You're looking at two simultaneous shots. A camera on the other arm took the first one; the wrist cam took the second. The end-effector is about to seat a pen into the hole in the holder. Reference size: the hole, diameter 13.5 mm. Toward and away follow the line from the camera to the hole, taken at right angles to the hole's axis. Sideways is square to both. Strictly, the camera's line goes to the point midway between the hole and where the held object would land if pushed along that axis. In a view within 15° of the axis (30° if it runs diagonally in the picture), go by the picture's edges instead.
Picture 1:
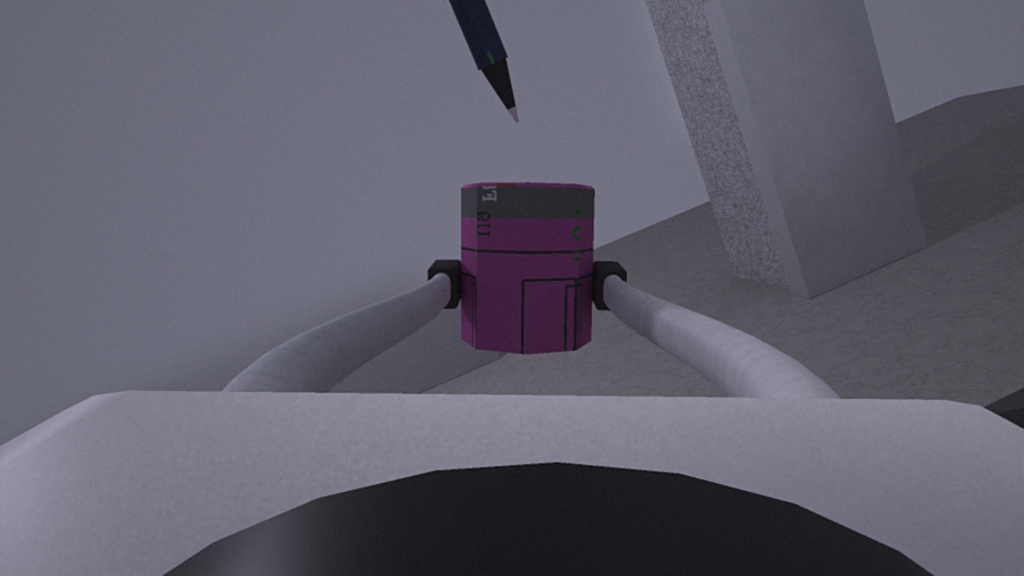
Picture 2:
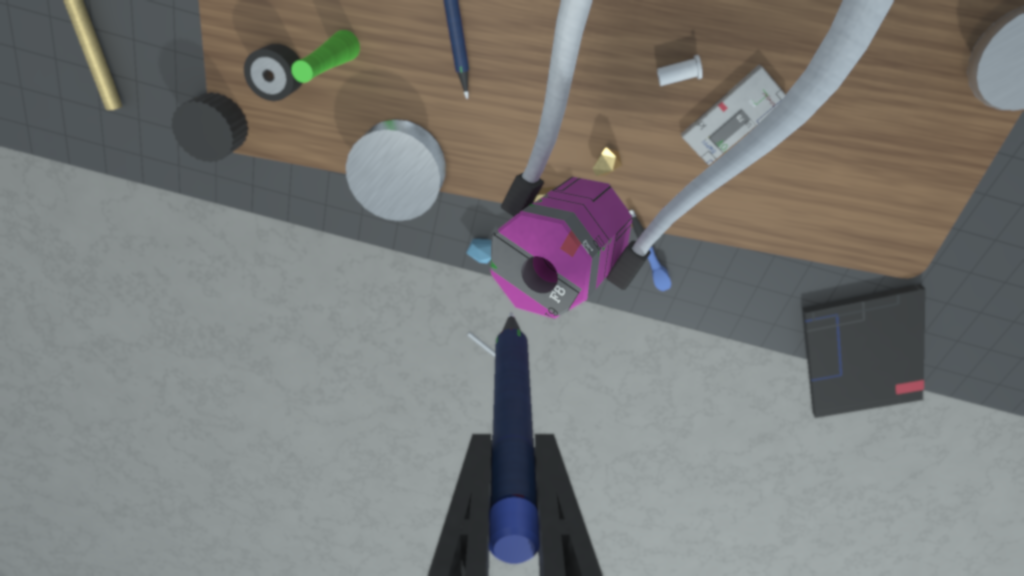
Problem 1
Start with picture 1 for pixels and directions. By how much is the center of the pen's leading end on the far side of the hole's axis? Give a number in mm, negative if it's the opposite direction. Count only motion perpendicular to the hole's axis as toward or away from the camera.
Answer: +5.4
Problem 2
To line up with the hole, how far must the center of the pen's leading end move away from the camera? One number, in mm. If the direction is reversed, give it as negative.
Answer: -5.4
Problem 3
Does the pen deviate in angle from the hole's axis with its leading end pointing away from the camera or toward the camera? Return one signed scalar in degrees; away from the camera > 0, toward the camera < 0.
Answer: +12
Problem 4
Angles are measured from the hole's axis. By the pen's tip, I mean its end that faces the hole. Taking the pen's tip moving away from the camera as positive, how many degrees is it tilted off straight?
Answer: 12°
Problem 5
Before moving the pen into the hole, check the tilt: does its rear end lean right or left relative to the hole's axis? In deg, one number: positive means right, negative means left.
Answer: -24
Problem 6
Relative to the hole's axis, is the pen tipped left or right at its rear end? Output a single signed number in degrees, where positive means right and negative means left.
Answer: -24
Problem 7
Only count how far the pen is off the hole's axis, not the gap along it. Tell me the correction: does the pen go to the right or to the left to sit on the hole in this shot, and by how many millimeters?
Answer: To the right, 1.4 millimeters
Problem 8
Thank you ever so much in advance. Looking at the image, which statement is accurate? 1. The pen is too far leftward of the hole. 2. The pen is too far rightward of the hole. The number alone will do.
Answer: 1
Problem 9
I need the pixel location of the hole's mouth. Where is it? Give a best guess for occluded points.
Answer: (521, 185)
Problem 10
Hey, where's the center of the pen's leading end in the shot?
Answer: (517, 122)
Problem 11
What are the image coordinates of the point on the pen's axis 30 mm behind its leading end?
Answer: (476, 22)
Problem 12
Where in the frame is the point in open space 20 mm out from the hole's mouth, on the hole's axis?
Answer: (522, 115)
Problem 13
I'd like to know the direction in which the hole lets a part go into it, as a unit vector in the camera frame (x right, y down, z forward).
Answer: [-0.01, 0.99, 0.11]
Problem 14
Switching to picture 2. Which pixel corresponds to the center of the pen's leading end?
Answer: (511, 313)
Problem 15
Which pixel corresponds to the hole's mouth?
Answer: (539, 275)
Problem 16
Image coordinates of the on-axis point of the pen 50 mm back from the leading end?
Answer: (512, 411)
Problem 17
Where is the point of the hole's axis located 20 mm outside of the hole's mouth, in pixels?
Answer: (513, 299)
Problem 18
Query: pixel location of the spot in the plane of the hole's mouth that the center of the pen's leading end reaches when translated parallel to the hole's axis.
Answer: (536, 289)
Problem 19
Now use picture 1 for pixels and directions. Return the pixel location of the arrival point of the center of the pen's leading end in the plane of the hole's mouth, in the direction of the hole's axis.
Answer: (516, 186)
